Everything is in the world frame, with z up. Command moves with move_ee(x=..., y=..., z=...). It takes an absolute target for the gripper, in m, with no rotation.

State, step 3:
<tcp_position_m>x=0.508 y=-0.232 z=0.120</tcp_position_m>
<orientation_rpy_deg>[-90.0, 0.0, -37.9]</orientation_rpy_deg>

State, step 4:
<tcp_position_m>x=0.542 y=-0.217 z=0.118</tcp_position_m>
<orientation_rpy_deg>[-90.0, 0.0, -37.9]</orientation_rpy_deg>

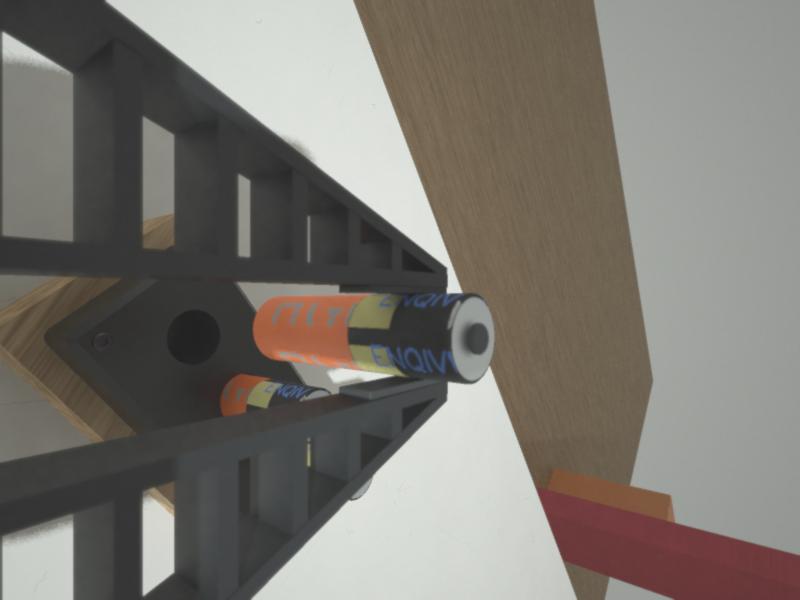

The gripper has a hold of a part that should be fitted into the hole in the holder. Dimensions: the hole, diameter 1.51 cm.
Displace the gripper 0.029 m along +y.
move_ee(x=0.542, y=-0.188, z=0.118)
